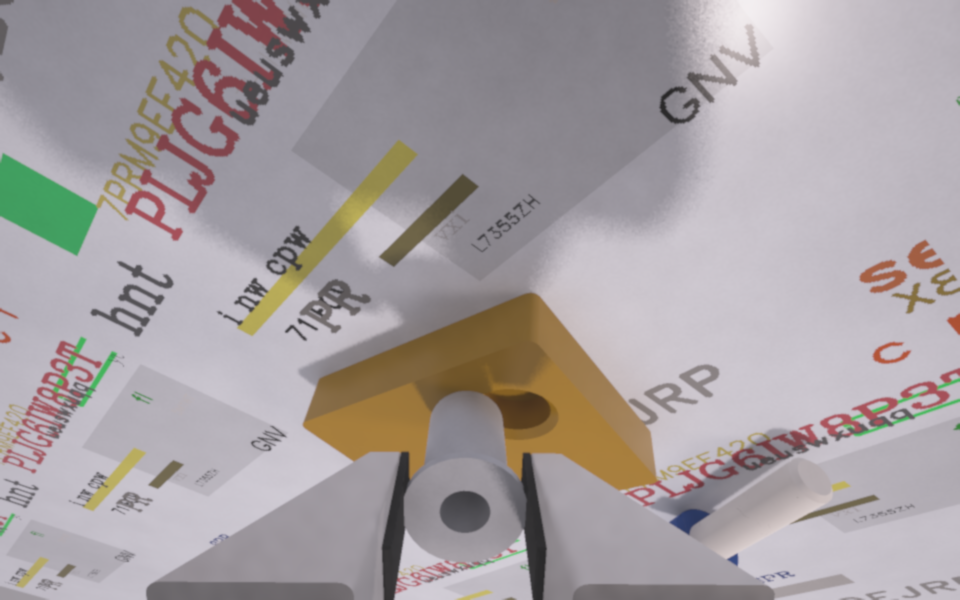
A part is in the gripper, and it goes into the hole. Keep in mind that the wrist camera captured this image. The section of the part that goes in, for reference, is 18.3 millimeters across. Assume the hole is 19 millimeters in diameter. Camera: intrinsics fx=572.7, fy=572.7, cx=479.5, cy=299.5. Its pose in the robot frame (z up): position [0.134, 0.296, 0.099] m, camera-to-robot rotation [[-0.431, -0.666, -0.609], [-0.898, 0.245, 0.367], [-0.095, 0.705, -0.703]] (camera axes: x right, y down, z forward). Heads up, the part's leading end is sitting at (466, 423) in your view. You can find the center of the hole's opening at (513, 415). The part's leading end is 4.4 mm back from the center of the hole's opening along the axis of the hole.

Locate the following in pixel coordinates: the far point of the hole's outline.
(510, 435)
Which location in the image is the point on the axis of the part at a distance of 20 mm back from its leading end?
(465, 471)
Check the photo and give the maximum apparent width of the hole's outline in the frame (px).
74
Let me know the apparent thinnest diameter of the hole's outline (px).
41
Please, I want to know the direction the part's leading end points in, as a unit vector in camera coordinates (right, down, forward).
[-0.01, -0.31, 0.95]
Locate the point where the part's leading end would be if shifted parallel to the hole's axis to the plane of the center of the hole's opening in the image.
(468, 409)
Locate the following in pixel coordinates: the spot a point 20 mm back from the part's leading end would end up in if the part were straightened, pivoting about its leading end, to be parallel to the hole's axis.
(456, 498)
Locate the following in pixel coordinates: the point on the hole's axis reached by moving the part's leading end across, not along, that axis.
(512, 430)
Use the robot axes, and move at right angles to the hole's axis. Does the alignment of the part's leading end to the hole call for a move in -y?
Yes
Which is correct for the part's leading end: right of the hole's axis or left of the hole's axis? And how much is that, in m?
0.0118 m left
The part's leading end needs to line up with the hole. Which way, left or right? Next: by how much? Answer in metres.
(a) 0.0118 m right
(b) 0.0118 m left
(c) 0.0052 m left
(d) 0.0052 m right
a
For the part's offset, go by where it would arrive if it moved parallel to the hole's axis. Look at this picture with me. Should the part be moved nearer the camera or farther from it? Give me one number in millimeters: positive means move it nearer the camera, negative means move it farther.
-1.0 mm
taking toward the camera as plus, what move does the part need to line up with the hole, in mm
-1.0 mm
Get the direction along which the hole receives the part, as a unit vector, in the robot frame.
[0.00, 0.00, -1.00]
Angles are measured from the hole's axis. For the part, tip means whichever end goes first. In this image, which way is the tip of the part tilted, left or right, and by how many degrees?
Left, 5 degrees
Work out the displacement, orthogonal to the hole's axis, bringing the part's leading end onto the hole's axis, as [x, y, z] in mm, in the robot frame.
[-6.4, -9.9, 0.0]
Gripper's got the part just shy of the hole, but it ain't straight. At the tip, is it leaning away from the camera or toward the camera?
Away
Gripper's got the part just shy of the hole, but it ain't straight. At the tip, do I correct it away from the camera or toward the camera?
Toward
